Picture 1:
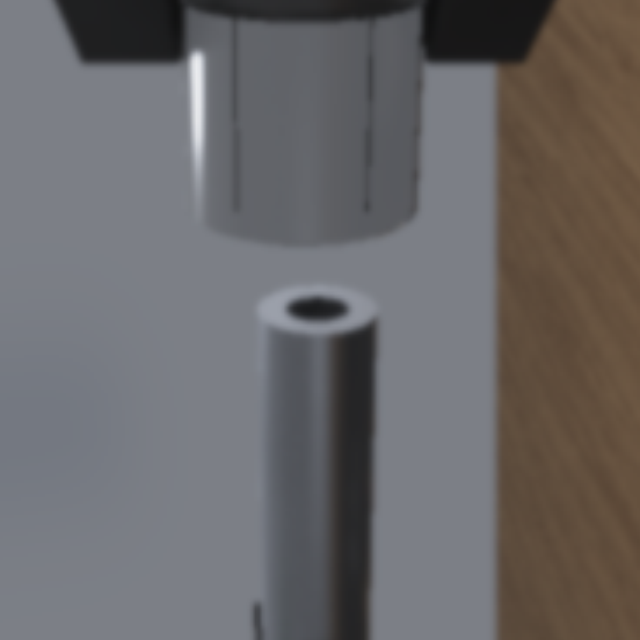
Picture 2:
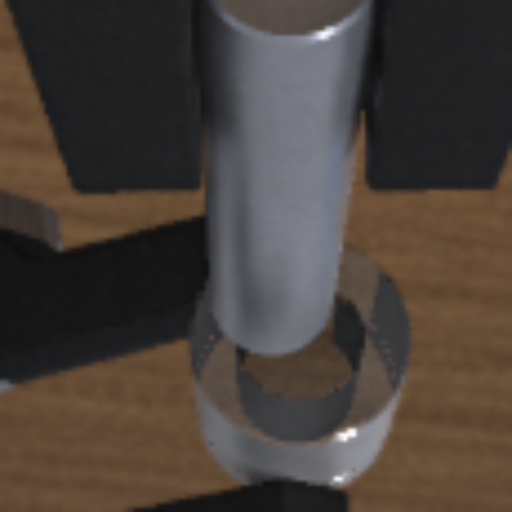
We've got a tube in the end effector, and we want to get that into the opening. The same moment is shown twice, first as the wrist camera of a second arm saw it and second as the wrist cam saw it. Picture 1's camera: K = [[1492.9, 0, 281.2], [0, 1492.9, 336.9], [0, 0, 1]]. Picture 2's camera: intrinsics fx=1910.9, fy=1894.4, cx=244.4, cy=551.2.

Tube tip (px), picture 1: (317, 308)
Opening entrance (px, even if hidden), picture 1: (301, 207)
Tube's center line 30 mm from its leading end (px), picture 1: (316, 558)
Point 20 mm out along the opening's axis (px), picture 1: (300, 385)
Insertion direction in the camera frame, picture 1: [0.00, -0.91, -0.41]
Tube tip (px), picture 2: (271, 295)
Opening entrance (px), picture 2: (300, 337)
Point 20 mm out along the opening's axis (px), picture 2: (305, 278)
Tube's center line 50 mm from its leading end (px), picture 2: (283, 87)
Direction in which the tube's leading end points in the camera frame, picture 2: [0.00, 0.17, 0.98]
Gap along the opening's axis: 9.9 mm
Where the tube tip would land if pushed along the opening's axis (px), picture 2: (271, 324)
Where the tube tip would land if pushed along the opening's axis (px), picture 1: (318, 217)
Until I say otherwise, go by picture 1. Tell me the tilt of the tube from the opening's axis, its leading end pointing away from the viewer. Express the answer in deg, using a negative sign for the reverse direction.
0
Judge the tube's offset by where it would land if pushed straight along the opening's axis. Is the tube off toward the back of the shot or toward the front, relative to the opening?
Toward the front
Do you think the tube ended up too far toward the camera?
Yes
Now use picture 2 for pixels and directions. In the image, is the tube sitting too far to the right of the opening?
No
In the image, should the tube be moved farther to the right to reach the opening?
Yes
